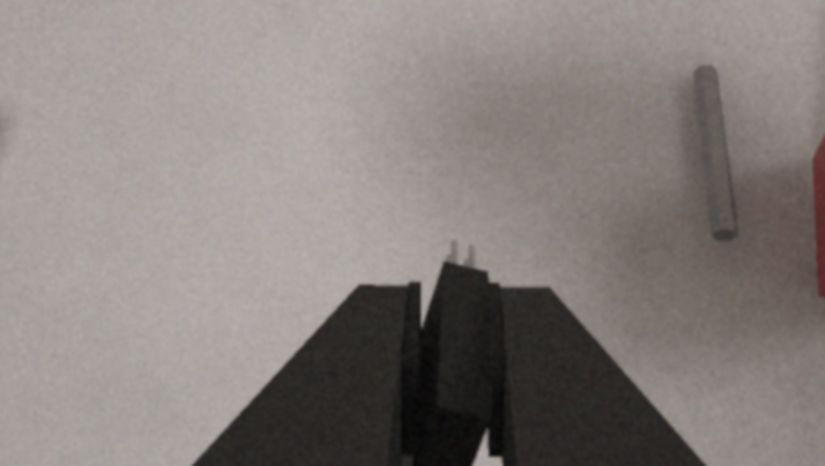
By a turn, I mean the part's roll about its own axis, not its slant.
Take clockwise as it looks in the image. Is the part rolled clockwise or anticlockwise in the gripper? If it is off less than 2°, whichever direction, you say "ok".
Clockwise
